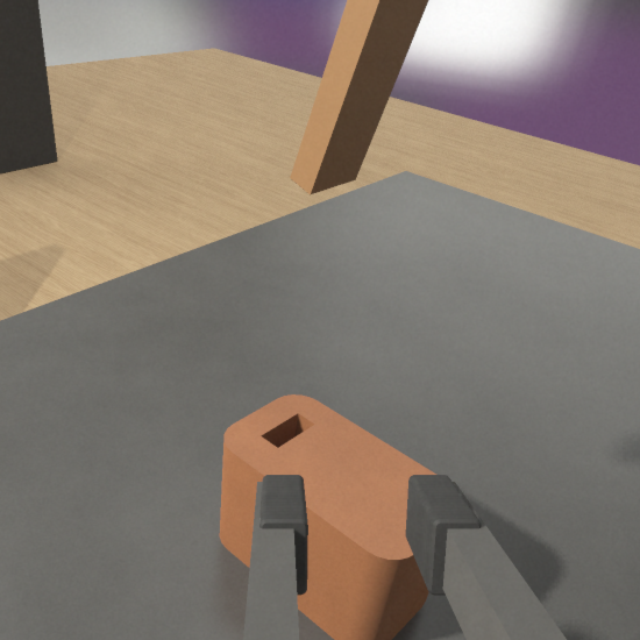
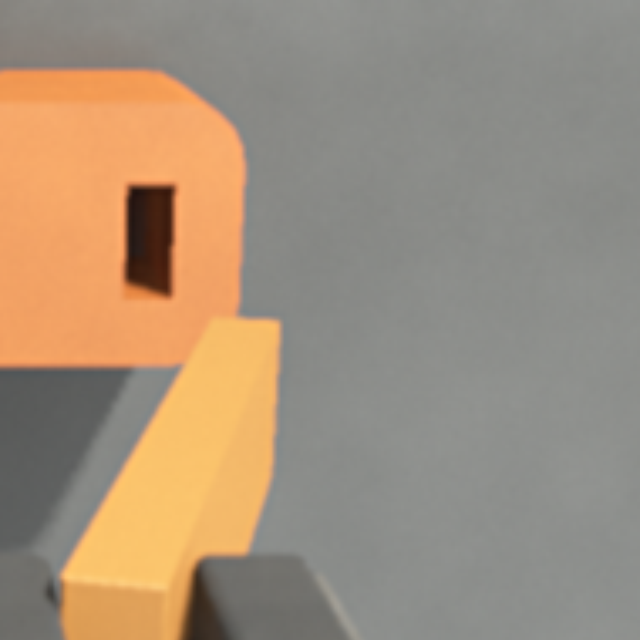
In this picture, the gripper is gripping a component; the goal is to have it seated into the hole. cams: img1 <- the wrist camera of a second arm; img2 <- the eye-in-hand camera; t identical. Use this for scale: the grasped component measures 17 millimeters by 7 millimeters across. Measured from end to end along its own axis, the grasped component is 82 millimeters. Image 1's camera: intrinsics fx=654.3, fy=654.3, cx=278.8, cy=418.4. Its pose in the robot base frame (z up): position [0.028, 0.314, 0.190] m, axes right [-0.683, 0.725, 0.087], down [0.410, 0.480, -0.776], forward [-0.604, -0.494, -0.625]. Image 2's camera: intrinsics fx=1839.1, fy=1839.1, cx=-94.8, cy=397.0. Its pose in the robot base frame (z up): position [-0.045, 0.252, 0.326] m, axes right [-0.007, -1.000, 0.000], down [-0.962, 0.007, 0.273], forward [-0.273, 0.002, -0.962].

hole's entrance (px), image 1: [288, 430]
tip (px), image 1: [323, 179]
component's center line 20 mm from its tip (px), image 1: [352, 99]
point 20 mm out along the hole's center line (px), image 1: [294, 378]
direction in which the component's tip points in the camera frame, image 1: [-0.27, 0.61, 0.75]
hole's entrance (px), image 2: [149, 242]
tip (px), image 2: [242, 396]
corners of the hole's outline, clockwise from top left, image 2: [125, 183], [176, 183], [172, 299], [122, 299]
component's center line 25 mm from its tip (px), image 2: [214, 461]
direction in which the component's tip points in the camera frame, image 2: [0.28, -0.25, 0.93]
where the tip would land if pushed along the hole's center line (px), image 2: [149, 251]
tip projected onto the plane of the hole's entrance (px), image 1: [291, 428]
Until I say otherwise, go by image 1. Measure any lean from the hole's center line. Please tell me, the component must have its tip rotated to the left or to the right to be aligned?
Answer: To the right.
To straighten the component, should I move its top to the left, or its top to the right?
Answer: Top to the left
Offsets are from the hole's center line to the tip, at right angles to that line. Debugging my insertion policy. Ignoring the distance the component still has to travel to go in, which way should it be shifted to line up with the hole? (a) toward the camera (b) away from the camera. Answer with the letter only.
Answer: a
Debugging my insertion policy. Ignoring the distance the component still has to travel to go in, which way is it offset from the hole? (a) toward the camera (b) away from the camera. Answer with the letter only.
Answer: b
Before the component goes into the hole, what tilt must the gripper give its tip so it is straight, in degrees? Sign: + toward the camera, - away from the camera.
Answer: +11°
